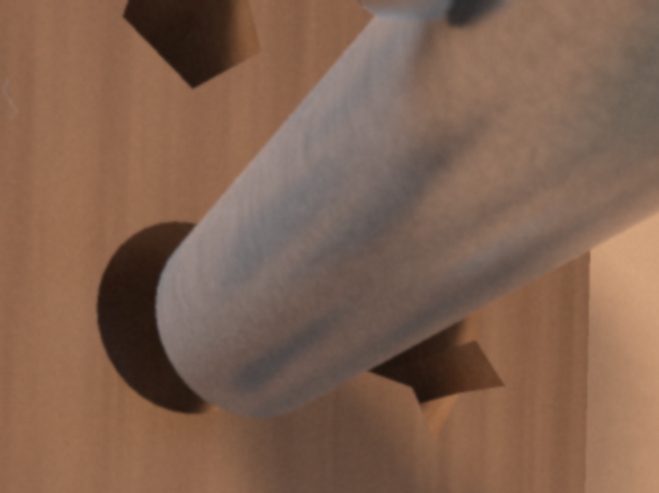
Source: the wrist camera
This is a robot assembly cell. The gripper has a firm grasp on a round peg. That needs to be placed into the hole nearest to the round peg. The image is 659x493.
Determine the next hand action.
Tilt the round peg's back end 6° toward the bottom of the picture, pivoting on its tip. Shift the round peg 4.6 mm left and 2.9 mm toward the top of the picture. Then guide it straight in.
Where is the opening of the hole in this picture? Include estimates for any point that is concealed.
(188, 318)
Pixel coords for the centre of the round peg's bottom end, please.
(248, 321)
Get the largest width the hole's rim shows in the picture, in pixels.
196 px
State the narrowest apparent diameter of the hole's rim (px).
171 px
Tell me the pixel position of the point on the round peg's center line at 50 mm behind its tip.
(523, 99)
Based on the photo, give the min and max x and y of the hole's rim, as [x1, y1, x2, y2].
[97, 221, 272, 414]
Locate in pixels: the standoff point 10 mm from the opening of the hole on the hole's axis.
(216, 298)
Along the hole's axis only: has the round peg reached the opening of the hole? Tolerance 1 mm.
No
